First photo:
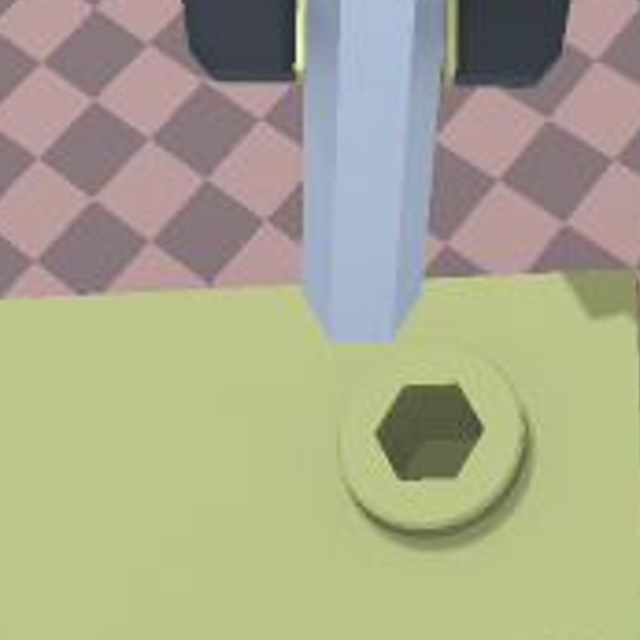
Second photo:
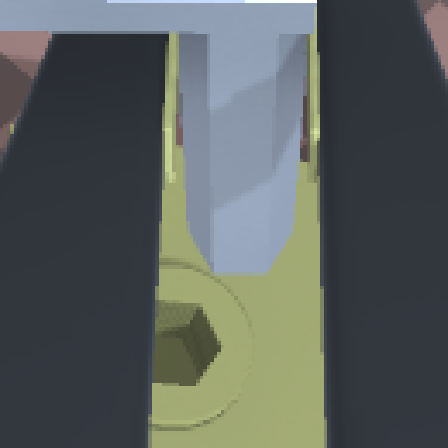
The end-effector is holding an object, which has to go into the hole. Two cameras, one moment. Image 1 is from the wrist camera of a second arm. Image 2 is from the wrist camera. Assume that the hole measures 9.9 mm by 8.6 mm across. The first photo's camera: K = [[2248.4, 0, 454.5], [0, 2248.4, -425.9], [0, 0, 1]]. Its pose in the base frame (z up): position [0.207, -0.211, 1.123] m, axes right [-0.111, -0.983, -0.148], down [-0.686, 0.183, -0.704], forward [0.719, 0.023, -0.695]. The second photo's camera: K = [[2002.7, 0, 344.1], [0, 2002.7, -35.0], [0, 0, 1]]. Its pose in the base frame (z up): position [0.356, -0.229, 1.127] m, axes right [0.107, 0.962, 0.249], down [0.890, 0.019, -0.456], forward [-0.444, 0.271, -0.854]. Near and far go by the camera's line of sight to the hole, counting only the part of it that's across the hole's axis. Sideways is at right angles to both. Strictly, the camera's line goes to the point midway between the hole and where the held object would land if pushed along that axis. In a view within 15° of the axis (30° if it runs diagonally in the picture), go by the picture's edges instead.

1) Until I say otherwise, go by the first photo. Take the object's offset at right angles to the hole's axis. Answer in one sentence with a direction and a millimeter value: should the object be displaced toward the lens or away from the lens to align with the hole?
It should be displaced 1.3 mm away from the lens.
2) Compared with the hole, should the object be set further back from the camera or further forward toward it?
Further back
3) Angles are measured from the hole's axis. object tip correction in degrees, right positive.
11
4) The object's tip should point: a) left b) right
b
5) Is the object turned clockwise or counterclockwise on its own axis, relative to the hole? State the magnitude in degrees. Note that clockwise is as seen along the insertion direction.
2° counterclockwise
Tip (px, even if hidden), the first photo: [361, 296]
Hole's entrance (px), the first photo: [429, 431]
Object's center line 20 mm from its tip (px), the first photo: [368, 160]
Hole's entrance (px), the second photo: [173, 342]
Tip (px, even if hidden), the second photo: [240, 232]
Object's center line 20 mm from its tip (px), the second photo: [241, 147]
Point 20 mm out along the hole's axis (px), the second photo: [211, 278]
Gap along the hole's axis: 28.2 mm
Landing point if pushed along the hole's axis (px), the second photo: [183, 327]
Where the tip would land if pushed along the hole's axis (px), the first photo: [418, 450]
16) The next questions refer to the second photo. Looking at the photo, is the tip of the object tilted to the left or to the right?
To the right.
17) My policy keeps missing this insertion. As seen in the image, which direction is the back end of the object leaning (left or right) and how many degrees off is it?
Left, 10 degrees
